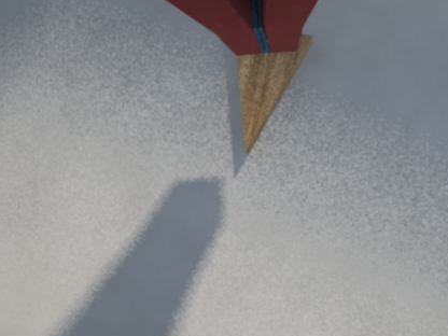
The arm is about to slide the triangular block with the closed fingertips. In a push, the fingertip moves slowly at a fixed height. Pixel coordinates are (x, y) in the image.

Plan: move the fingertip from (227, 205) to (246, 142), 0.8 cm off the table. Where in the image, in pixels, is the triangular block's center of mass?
(265, 71)

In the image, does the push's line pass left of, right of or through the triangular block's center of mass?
Through it

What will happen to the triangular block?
It slides along with almost no turn.
